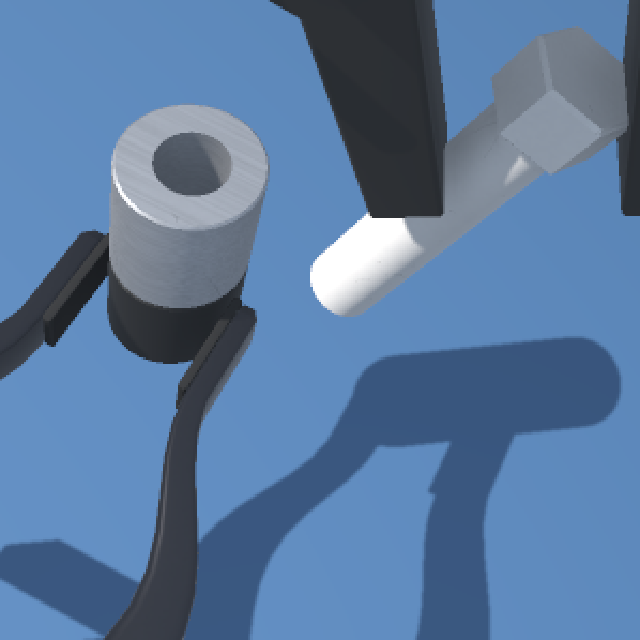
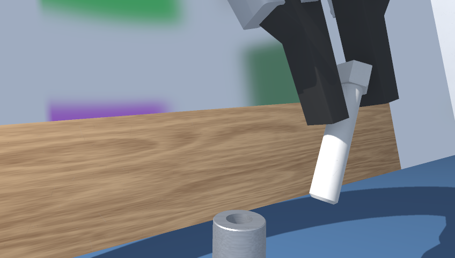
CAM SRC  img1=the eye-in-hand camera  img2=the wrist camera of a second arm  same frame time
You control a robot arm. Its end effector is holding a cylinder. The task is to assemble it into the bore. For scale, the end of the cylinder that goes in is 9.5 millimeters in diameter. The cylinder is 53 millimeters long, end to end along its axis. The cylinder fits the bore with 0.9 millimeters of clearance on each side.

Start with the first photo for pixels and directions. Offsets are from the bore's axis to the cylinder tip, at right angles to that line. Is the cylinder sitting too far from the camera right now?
No

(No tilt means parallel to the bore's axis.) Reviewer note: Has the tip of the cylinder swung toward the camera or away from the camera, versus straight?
The tip has swung 2° toward the camera.

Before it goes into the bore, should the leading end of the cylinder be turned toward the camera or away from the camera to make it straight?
away

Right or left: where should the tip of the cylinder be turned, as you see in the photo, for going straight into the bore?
right

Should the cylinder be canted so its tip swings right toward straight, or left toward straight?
Right

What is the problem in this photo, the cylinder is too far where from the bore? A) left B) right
B

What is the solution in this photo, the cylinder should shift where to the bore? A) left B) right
A
